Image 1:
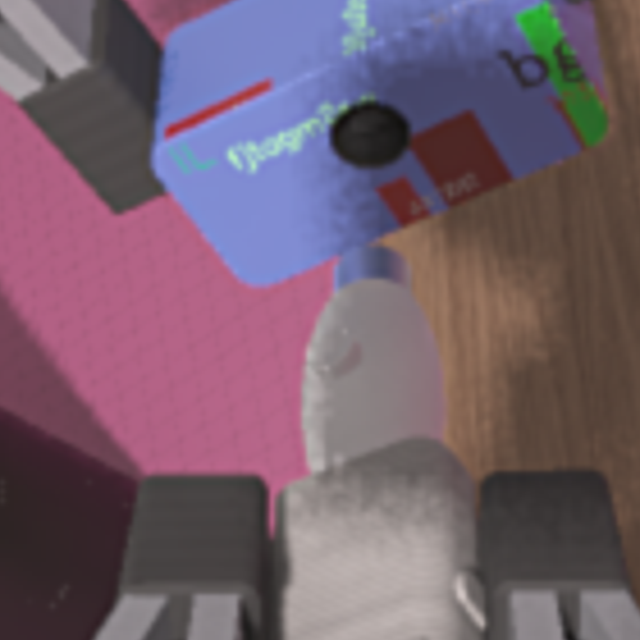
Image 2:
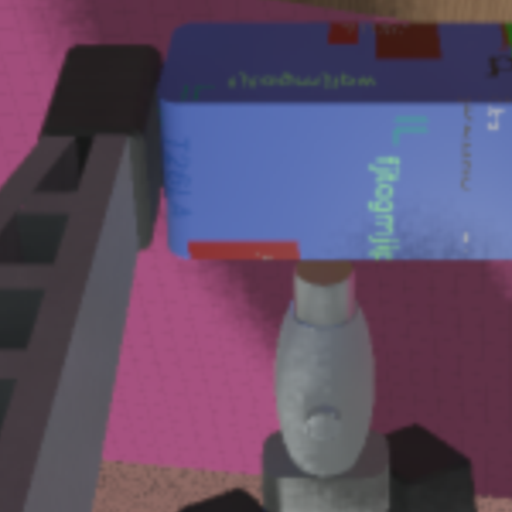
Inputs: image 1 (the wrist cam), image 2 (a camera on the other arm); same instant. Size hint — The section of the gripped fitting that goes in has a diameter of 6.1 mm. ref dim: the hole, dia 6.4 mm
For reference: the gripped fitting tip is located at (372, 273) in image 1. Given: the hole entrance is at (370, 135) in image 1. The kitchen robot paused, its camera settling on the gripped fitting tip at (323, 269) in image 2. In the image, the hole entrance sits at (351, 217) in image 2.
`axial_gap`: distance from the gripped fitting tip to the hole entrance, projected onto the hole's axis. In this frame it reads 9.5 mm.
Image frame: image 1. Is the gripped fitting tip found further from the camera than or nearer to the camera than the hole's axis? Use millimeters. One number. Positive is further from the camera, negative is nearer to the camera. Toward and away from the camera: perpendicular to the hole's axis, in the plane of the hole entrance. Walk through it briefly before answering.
Image 1: leading end at (372, 273), hole at (370, 135)
Image 2: leading end at (323, 269), hole at (351, 217)
Let g be the gap along the axis, d the offset away from image 1's camera, and s the offset to the right in image 1
s ≈ 0.0 mm
In image 1 it looks 10.5 mm out along the axis: 0.59 g + 0.81 d = 10.5
In image 2 it looks 5.2 mm out along the axis: 0.84 g - 0.47 d - 0.25 s = 5.2
Solving: g = 9.6 mm, d = 6.0 mm
Answer: 6.0
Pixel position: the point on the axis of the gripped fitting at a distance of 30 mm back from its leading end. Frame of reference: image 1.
(374, 561)
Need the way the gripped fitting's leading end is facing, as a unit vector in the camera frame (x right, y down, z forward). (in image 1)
[-0.01, -0.73, 0.68]
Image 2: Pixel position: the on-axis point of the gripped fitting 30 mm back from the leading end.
(325, 496)
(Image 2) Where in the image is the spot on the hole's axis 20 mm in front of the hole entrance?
(352, 385)
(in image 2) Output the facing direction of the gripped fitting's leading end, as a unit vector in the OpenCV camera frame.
[0.00, -0.89, -0.45]
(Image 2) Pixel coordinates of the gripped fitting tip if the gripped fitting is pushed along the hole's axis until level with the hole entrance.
(323, 188)
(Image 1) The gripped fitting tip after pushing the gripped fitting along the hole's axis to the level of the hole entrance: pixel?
(371, 197)
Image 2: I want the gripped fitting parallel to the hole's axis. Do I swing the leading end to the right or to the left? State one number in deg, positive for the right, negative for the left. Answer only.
0
